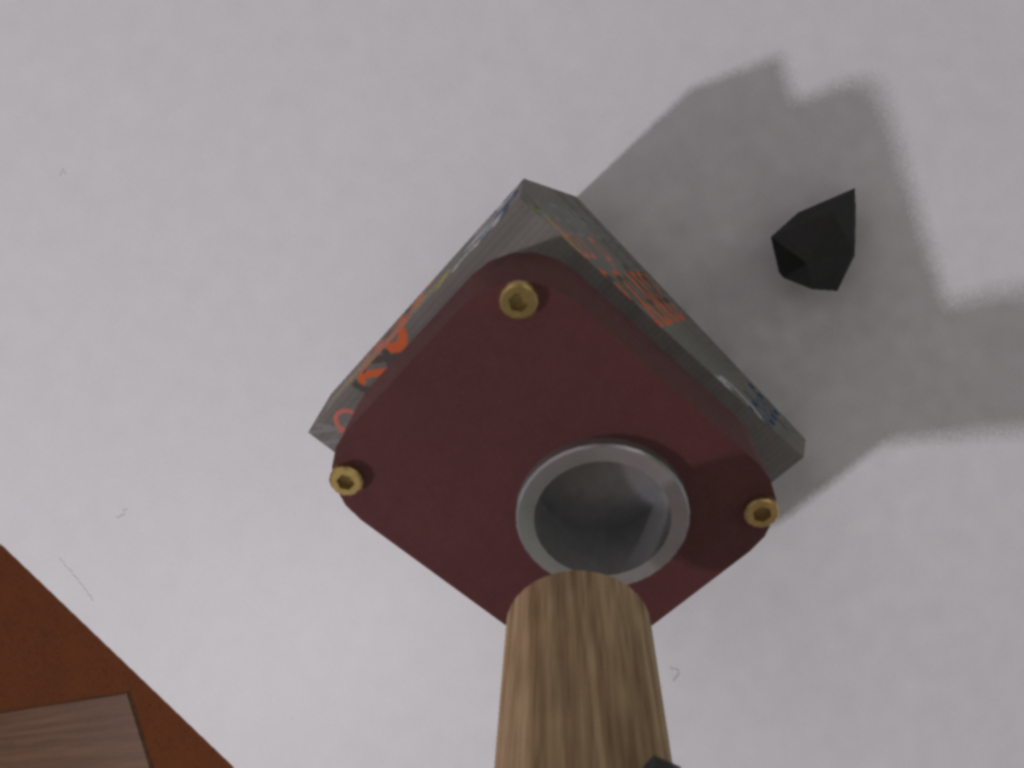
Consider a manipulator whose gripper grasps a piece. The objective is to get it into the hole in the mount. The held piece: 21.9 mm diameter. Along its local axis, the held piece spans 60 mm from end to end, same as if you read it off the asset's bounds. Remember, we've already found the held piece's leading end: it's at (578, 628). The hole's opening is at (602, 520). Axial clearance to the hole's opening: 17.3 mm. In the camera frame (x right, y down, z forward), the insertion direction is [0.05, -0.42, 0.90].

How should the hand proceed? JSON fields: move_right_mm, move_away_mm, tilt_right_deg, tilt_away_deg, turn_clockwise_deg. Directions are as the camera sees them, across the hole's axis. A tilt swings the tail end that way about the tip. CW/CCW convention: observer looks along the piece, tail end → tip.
{"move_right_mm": 4.9, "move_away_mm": -7.4, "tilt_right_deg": 0, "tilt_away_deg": 0, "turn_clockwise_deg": 0}
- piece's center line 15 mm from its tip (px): (580, 707)
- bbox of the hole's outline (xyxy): [534, 461, 671, 575]
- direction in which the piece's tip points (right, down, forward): [0.05, -0.42, 0.90]
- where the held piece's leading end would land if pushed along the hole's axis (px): (575, 557)
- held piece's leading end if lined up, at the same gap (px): (608, 588)
